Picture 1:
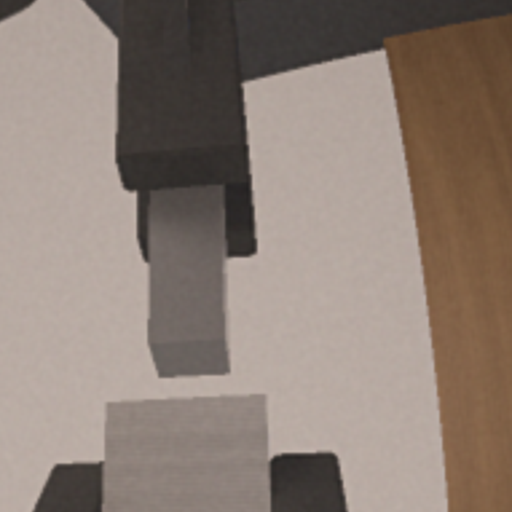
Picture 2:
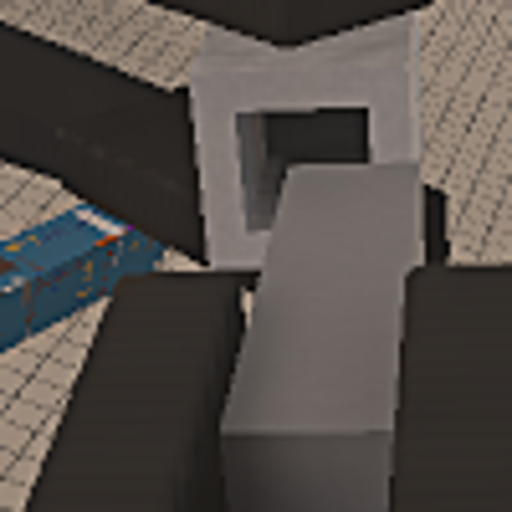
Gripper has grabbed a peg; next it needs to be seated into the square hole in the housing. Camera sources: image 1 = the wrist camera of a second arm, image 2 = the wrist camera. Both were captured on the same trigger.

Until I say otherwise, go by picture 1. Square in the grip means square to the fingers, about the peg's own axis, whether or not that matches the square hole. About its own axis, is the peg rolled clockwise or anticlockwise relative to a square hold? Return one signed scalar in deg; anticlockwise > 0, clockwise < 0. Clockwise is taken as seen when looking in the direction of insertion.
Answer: 0
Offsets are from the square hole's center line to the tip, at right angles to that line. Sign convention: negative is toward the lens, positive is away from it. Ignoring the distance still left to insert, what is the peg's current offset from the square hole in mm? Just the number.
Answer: 4
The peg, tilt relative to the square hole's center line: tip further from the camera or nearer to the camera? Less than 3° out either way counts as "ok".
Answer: ok
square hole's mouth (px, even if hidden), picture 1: (193, 430)
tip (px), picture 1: (190, 359)
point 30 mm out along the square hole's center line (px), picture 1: (190, 195)
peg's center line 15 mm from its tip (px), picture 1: (189, 247)
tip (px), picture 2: (358, 223)
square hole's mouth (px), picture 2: (305, 170)
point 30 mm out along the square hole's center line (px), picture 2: (260, 390)
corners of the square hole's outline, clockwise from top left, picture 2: (234, 112), (367, 106), (374, 228), (246, 232)
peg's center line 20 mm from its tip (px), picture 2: (332, 382)
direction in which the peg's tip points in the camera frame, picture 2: [0.13, -0.51, 0.85]
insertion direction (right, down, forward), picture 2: [0.12, -0.52, 0.85]
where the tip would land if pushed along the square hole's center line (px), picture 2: (366, 159)
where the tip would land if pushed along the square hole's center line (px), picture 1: (191, 447)
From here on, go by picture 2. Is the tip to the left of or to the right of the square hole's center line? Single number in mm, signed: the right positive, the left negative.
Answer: +4
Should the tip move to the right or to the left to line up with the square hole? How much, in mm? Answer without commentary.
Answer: 4 mm left
